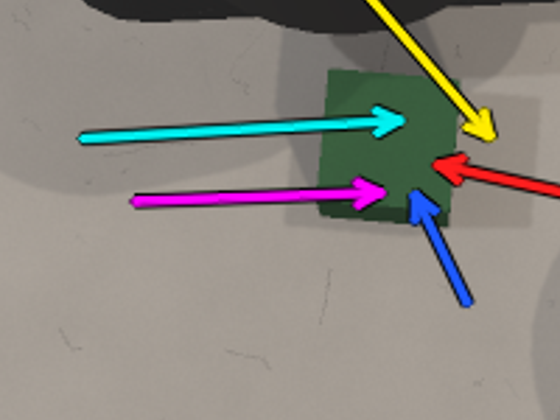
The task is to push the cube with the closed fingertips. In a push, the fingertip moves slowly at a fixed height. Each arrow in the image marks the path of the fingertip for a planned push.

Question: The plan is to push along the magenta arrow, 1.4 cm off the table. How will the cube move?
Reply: It slides, and turns counterclockwise by about 35° (seen from above).
